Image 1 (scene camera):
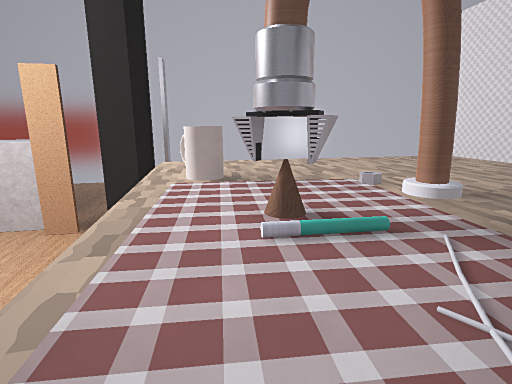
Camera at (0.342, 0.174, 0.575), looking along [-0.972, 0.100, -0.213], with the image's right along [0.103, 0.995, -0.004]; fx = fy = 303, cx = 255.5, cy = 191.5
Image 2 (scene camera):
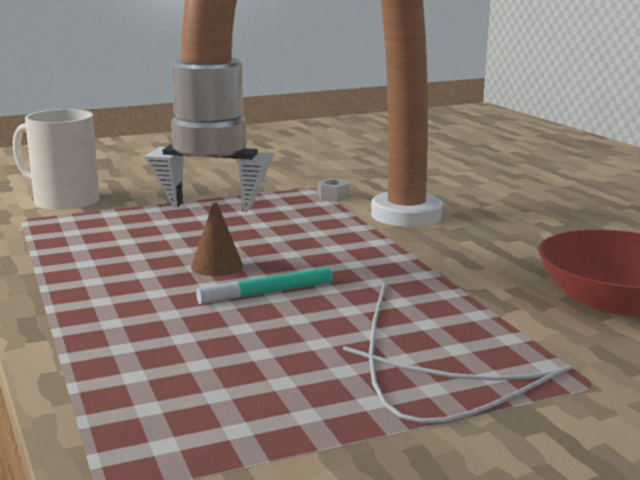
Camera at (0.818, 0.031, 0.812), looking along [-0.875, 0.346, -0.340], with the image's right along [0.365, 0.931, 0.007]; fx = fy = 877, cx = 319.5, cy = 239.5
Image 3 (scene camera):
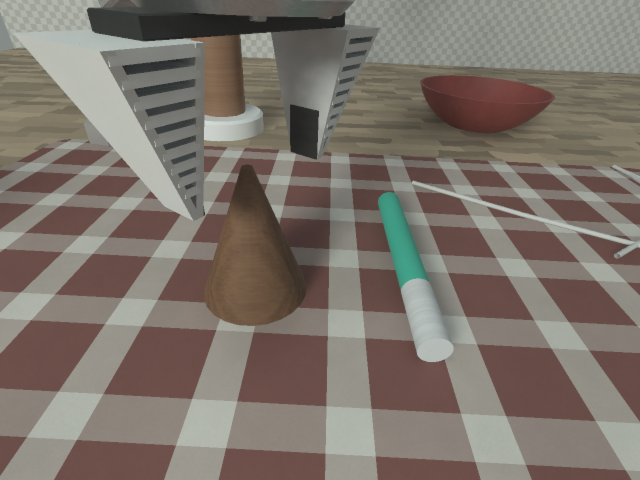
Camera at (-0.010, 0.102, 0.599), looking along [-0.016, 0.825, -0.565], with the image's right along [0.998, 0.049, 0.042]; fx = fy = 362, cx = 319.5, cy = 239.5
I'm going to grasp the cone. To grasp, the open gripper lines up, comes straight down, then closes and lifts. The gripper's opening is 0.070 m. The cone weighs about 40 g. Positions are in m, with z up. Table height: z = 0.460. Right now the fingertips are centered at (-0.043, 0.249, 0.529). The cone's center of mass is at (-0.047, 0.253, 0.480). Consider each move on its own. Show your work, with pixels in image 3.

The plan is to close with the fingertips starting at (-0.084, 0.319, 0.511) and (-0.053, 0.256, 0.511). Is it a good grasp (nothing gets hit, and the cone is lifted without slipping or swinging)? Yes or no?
Open fingertips: (213, 153) and (239, 204)
Their height above the table: 0.051 m
Way in: a finger hits the cone at (245, 165).
Answer: No

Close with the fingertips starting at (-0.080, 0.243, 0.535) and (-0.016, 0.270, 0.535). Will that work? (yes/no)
Open fingertips: (163, 165) and (319, 151)
Their height above the table: 0.075 m
Way in: clear.
Between the pads: nothing. They close 0.003 m short of it.
Answer: no

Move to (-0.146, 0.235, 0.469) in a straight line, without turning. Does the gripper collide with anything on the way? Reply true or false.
Path of the gripper's tip: (255, 178) to (55, 285)
Height above the table: 0.069 m to 0.009 m
Nothing is in the way.
Answer: false
